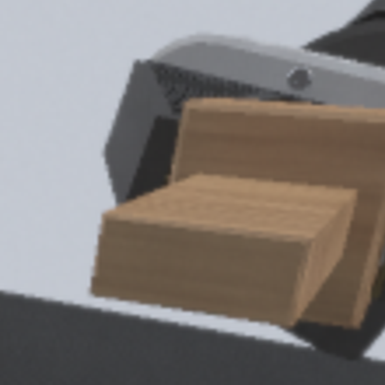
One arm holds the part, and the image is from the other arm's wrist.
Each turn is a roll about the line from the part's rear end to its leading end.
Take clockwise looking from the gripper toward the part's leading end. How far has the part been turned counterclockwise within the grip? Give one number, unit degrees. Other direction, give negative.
-10
